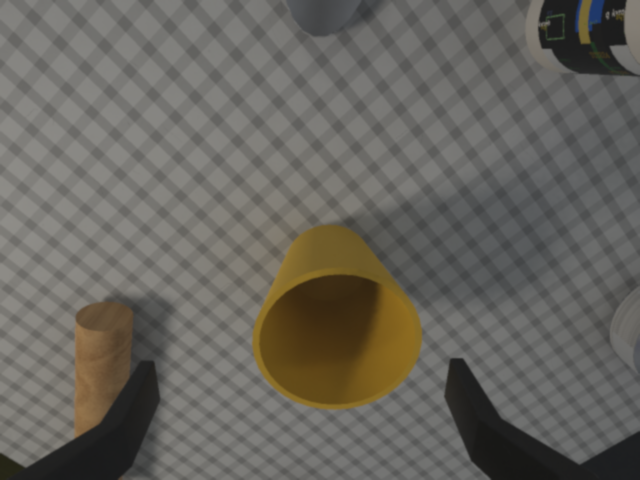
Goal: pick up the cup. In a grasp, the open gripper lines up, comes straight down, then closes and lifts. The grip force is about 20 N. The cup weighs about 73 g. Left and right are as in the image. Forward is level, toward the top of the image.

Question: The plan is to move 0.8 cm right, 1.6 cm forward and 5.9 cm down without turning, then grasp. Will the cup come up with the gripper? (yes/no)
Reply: no
